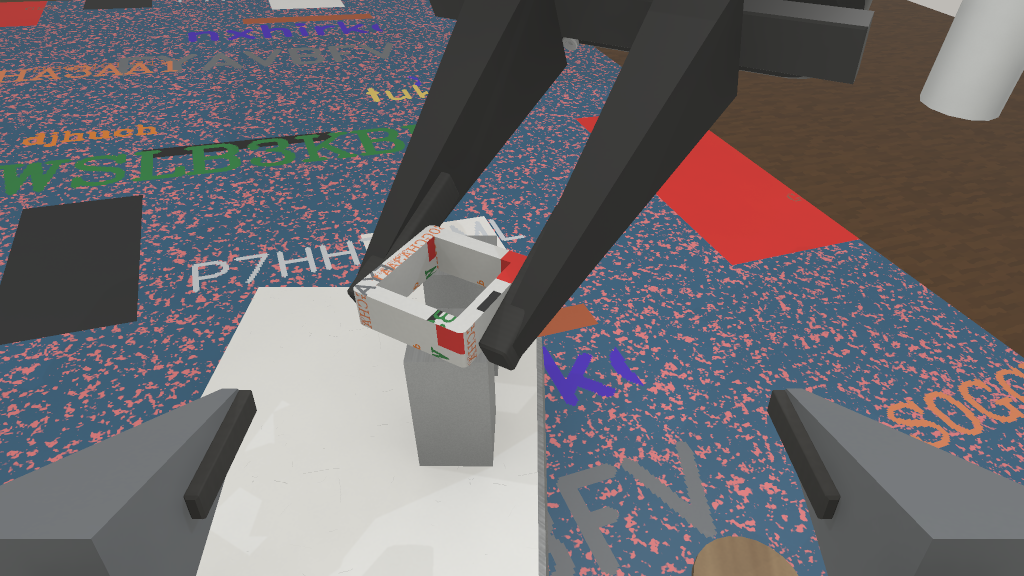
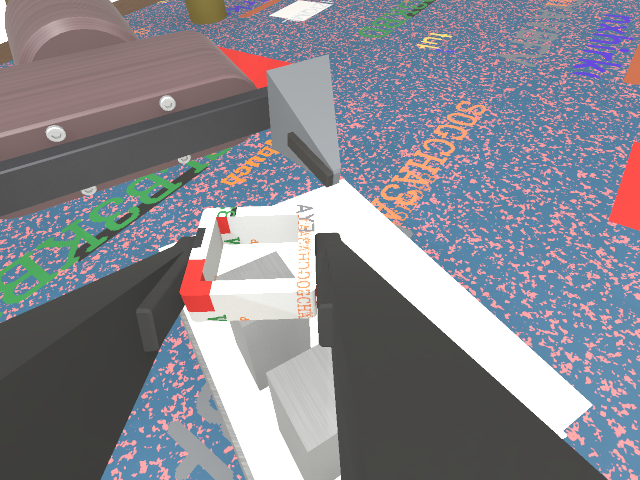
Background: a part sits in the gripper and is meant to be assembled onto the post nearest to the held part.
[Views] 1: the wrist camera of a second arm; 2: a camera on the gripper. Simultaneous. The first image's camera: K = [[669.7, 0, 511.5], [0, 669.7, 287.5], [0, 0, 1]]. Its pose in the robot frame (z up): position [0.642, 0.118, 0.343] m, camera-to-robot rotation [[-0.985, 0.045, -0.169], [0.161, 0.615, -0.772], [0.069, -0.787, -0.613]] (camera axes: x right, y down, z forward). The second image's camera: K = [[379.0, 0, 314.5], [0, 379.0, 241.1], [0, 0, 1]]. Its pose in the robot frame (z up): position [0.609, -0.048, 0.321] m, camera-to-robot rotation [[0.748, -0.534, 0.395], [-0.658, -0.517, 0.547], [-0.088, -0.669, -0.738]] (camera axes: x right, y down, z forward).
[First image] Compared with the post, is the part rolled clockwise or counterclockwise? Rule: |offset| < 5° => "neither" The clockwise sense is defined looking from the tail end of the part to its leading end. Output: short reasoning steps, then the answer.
Across its leading end, its midline runs from (398, 288) to (502, 329)
Matched to the post, that would run from (385, 308) to (511, 308)
So it's rolled about 29° clockwise
So: Clockwise
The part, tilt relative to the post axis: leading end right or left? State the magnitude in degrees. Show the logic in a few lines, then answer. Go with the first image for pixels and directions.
Leading end at (448, 308)
10 mm back along its center line: (444, 271)
If it were straight, that would be at (444, 270)
The difference has a component of 0.2 px left
At about 4.88 px/mm, that's 0.2 / 4.88 = 0.0 mm
Its tail end leans asin(0.0 / 10) = 0° that way
So: 0°
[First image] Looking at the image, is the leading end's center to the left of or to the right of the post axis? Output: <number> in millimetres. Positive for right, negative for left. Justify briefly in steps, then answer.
Leading end at (448, 308), post at (449, 333)
Gap along the axis ≈ 6.4 mm
Pushed straight on, it lands at (450, 330)
Its miss has a component of 1.2 px right
Scale that way ≈ 4.56 px/mm
Offset = 1.2 / 4.56 = 0.3 mm
So: 0.3
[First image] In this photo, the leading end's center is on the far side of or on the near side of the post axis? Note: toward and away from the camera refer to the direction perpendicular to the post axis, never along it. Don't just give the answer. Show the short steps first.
The first image: leading end at (448, 308), post at (449, 333)
The second image: leading end at (259, 272), post at (260, 285)
Let g be the gap along the axis, d the offset away from the first image's camera, and s the offset to the right in the first image
s ≈ 0.3 mm
In the first image it looks 5.5 mm out along the axis: 0.75 g + 0.66 d = 5.5
In the second image it looks 3.2 mm out along the axis: 0.63 g - 0.7 d - 0.34 s = 3.2
Solving: g = 6.4 mm, d = 1.1 mm
So: Far side
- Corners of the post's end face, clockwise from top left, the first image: (414, 308), (491, 308), (487, 362), (403, 361)
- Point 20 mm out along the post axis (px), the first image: (442, 259)
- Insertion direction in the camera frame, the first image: [0.01, 0.79, 0.61]
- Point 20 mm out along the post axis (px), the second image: (249, 228)
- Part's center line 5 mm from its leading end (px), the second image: (256, 258)
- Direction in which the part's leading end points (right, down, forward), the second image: [0.02, 0.71, 0.70]
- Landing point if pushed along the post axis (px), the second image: (262, 289)
